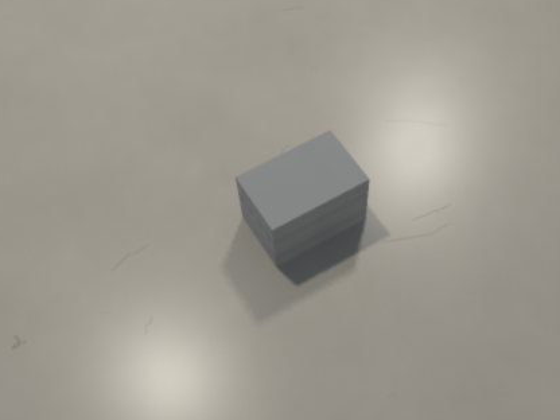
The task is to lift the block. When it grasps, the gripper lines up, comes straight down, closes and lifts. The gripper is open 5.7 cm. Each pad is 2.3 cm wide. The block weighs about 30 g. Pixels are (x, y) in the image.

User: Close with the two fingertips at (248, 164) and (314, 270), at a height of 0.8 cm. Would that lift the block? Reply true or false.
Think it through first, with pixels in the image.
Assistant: Way in: clear.
The fingers overlap it by 2.0 cm from their tips.
Width at the pads: 2.7 cm
Once gripped, the pads press on it head-on.
Weight: about 30 g
Center of mass: (303, 198), 1.2 cm horizontally from the middle of where it's gripped
The pads can hold that.
Answer: true
